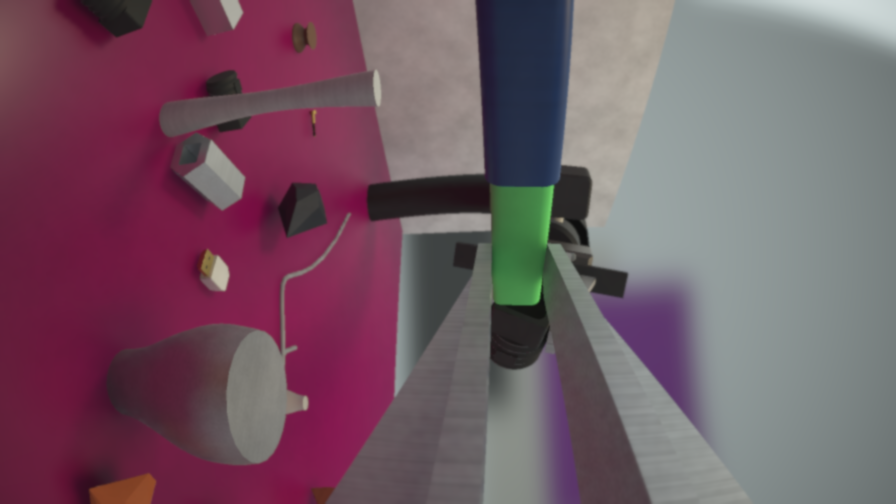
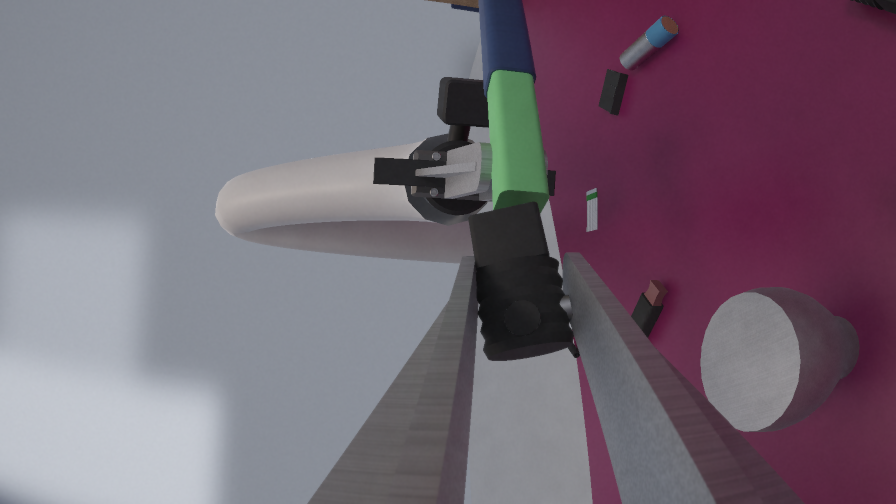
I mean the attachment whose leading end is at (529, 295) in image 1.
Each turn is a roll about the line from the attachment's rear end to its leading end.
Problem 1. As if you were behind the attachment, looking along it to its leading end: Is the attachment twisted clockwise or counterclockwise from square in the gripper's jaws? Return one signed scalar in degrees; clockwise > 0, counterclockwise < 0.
-8
